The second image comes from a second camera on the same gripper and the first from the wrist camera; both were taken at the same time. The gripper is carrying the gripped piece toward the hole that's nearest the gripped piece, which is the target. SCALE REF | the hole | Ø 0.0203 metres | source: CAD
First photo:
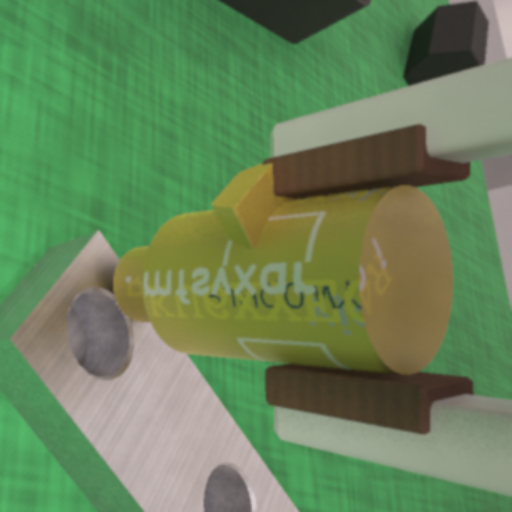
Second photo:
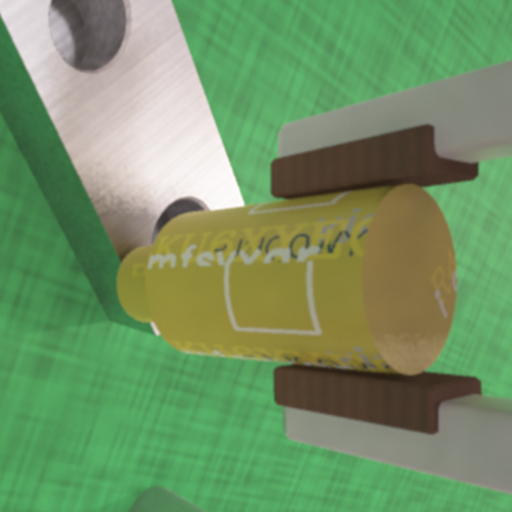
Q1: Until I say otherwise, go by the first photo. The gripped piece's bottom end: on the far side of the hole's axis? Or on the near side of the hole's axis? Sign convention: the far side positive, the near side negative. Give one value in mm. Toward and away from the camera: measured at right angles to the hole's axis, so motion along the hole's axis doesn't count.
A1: 15
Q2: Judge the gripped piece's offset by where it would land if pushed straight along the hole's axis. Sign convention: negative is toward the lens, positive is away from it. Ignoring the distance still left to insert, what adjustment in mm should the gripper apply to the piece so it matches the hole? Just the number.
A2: -15
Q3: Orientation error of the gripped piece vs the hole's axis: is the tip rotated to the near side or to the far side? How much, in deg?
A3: far side, 4 degrees
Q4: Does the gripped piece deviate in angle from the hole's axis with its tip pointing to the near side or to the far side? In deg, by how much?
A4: far side, 4 degrees
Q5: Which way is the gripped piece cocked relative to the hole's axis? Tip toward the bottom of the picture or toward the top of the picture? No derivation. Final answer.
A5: up
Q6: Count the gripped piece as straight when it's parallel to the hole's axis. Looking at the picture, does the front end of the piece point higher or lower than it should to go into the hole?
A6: higher
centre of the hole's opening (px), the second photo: (184, 239)
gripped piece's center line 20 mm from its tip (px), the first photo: (221, 283)
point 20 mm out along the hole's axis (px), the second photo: (265, 246)
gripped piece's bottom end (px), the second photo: (143, 284)
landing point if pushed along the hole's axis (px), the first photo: (133, 285)
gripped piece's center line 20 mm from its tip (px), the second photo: (225, 282)
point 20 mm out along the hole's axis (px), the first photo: (184, 322)
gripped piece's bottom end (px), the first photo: (139, 284)
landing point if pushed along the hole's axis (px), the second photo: (137, 283)
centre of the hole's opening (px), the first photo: (101, 333)
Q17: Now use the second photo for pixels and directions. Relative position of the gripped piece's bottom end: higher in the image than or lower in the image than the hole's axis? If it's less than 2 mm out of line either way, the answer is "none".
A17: lower
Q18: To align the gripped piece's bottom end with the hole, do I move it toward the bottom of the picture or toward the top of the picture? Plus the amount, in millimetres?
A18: up, 12 mm
